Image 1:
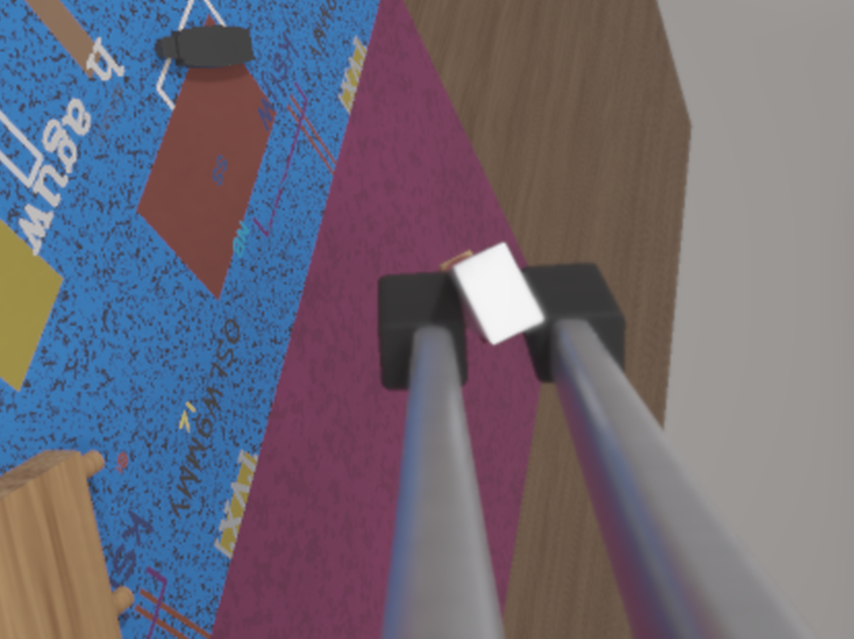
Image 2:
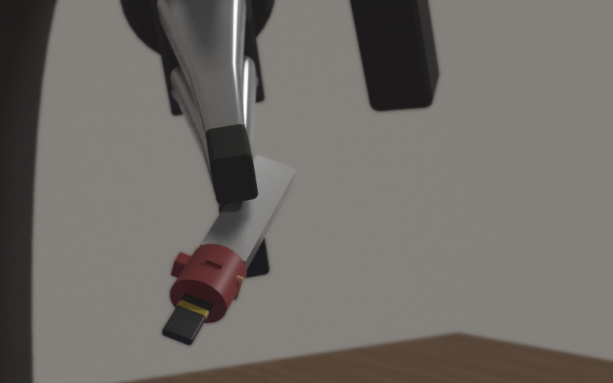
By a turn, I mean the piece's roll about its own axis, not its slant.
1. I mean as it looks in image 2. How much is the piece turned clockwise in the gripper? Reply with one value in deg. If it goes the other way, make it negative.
23

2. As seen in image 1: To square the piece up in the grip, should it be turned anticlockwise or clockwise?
clockwise
